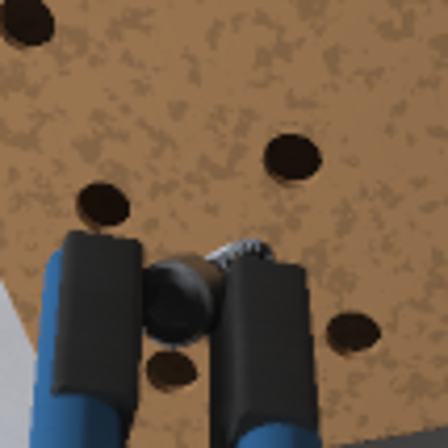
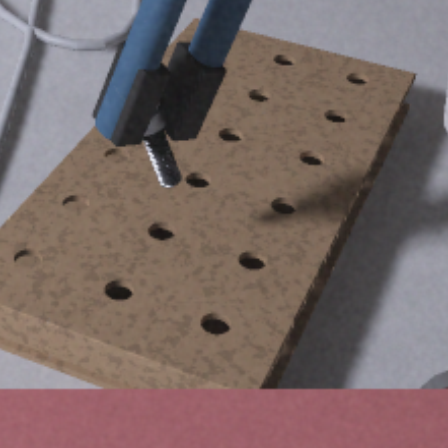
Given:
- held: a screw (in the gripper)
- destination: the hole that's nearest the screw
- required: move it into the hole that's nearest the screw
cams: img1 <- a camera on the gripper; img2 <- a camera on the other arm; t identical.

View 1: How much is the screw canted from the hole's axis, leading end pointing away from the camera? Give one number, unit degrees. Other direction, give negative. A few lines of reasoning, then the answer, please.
Leading end at (253, 261)
20 mm back along its center line: (180, 299)
If it were straight, that would be at (222, 353)
The difference has a component of 31.3 px nearer to the camera
At about 8.01 px/mm, that's 31.3 / 8.01 = 3.9 mm
Its back end leans asin(3.9 / 20) = 11° that way, so its leading end points further from the camera
So: 11

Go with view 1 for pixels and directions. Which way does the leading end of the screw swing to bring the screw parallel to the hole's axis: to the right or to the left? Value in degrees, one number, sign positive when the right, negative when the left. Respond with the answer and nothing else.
-17

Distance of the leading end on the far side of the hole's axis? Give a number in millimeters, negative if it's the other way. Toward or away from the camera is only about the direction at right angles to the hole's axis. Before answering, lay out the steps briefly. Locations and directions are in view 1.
View 1: leading end at (253, 261), hole at (292, 161)
View 2: leading end at (171, 181), hole at (161, 231)
Let g be the gap along the axis, d the offset away from view 1's camera, and s the offset to the right in view 1
s ≈ -0.7 mm
In view 1 it looks 12.3 mm out along the axis: 0.44 g + 0.9 d = 12.3
In view 2 it looks 12.8 mm out along the axis: 0.78 g - 0.52 d + 0.35 s = 12.8
Solving: g = 19.5 mm, d = 4.1 mm
So: 4.1
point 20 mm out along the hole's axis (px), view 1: (267, 236)
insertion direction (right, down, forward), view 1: [0.20, -0.53, 0.83]
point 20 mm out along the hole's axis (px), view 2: (165, 170)
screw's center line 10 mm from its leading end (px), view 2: (159, 150)
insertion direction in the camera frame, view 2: [-0.05, 0.85, 0.52]
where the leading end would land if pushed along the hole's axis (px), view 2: (167, 240)
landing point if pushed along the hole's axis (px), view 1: (277, 187)

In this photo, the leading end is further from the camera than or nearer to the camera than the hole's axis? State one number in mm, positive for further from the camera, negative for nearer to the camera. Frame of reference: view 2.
-3.8

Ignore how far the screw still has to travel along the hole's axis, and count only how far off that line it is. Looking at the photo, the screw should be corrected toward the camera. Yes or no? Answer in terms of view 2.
No
